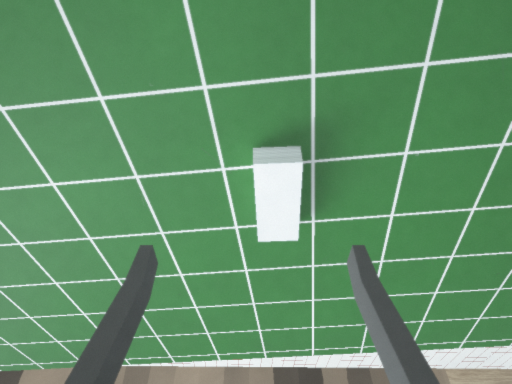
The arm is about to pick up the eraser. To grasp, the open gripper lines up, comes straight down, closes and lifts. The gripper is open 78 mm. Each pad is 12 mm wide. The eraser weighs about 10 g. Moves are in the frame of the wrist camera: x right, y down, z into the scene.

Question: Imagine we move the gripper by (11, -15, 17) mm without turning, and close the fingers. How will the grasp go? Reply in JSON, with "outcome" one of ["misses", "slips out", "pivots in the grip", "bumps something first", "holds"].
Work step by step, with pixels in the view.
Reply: Open fingertips: (191, 214) and (364, 214)
Their height above the table: 20 mm
Way in: clear.
Between the pads: nothing. They close 8 mm short of it.
Answer: {"outcome": "misses"}

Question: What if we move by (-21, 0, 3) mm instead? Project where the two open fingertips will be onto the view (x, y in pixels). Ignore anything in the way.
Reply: (106, 253) and (296, 253)

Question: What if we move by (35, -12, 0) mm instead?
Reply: (243, 225) and (436, 225)

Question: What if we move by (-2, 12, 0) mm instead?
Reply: (150, 283) and (343, 283)

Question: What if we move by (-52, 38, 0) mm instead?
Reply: (27, 350) and (221, 349)

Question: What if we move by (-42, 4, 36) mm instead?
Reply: (90, 249) and (246, 249)

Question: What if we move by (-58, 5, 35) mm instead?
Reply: (59, 252) and (215, 252)
